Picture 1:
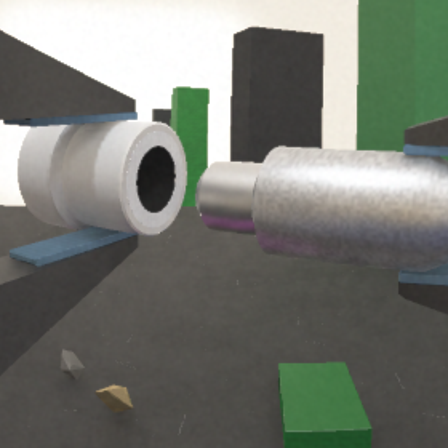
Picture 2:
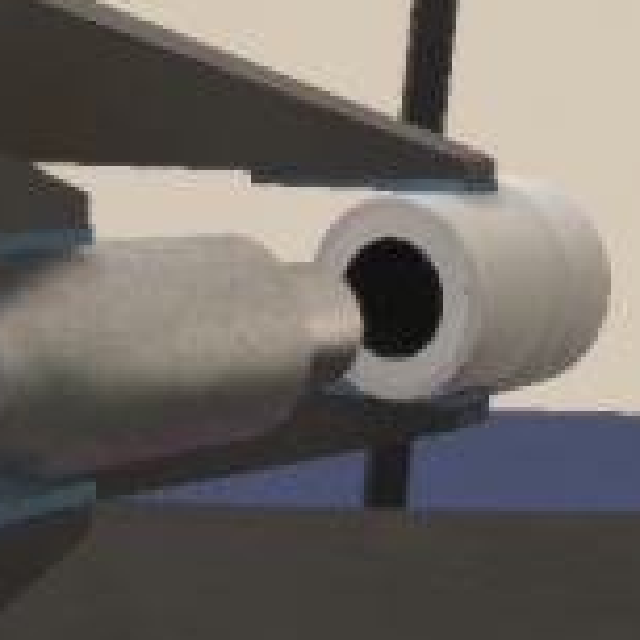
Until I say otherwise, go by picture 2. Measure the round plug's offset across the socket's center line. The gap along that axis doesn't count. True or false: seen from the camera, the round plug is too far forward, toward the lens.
False
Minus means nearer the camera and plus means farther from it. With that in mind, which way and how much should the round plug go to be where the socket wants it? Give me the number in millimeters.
-1 mm
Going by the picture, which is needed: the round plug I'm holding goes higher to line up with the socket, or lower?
higher
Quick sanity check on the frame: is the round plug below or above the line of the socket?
Below
